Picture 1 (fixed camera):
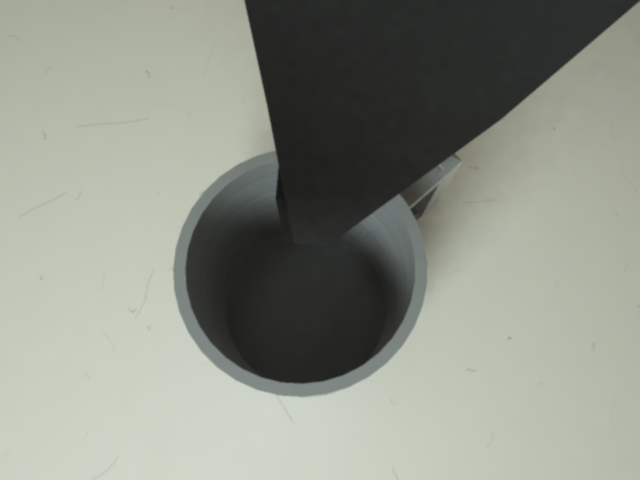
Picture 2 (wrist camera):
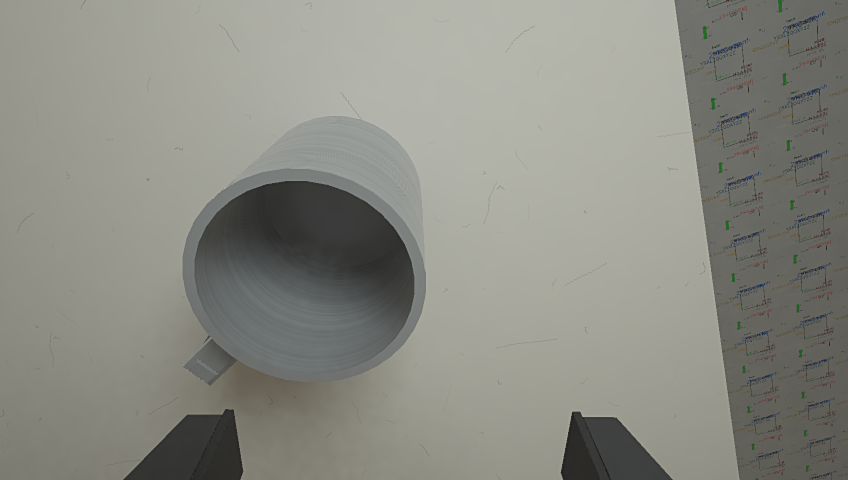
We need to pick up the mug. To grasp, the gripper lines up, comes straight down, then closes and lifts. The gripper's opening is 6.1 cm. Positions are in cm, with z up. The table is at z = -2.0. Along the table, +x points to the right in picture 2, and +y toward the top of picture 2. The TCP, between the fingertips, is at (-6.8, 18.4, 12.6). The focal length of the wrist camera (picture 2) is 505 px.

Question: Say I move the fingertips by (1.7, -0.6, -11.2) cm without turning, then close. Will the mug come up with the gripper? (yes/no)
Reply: yes

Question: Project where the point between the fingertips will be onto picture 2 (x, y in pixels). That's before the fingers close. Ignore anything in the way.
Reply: (452, 235)

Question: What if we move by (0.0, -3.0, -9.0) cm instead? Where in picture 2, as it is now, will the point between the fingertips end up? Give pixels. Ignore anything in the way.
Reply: (408, 317)

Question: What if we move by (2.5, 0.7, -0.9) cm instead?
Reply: (531, 380)

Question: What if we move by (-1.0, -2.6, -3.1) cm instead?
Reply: (369, 426)

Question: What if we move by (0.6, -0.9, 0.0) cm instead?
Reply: (433, 477)

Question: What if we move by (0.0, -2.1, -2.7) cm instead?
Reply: (406, 421)

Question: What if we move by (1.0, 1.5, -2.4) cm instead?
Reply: (448, 302)
